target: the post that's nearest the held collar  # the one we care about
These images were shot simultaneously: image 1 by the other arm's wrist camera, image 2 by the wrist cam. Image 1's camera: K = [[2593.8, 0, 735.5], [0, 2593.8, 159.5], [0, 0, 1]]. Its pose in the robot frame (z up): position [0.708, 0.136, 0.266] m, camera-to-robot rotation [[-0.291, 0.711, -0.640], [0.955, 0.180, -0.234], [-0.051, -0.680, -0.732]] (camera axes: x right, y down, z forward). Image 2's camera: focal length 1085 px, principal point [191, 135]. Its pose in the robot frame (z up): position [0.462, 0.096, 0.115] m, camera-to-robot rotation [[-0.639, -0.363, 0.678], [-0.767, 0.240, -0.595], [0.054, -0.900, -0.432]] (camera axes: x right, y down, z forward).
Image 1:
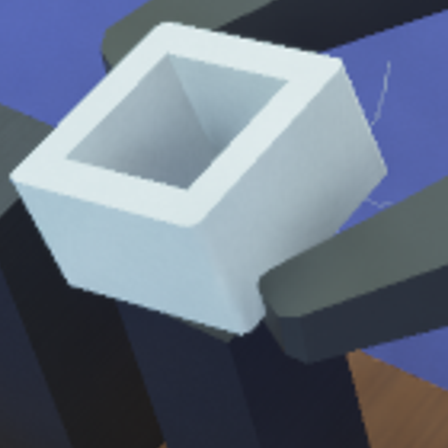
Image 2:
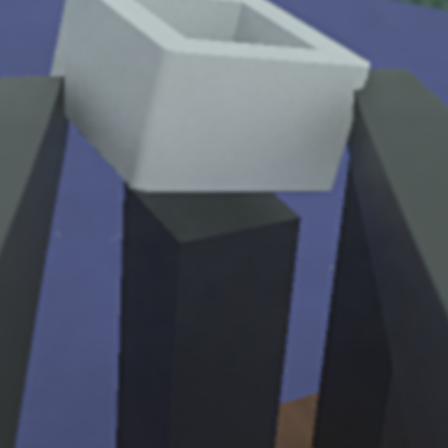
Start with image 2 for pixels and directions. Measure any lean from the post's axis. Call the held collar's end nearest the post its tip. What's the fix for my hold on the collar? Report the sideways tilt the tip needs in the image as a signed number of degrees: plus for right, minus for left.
10°

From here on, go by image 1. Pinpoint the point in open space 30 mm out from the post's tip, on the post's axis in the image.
[157, 75]

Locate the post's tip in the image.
[215, 265]

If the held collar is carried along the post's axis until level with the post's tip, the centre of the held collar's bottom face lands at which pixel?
[243, 277]

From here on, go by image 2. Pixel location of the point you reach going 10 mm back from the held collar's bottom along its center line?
[205, 64]

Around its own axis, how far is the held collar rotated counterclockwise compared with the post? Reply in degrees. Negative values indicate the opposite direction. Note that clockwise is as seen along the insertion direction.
1

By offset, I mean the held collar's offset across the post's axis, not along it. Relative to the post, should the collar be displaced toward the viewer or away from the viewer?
Away from the viewer

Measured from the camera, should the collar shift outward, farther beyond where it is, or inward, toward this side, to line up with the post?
Outward

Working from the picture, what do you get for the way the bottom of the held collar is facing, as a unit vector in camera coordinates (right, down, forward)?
[-0.23, 0.91, 0.34]

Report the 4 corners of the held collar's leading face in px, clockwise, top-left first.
[43, 95], [224, 104], [335, 192], [133, 192]

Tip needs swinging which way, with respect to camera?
Away from the camera.

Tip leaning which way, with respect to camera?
Toward the camera.

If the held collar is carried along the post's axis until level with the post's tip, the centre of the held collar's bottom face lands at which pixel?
[181, 204]

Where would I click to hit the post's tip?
[210, 198]

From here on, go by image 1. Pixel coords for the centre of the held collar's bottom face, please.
[228, 227]

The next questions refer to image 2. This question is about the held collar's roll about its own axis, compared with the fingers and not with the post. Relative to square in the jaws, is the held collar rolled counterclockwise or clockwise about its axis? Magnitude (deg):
29° counterclockwise

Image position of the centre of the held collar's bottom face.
[185, 142]

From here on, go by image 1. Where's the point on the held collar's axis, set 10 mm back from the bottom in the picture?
[196, 159]

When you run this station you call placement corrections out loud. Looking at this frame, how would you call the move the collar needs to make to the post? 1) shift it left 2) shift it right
1

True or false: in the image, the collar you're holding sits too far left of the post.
False
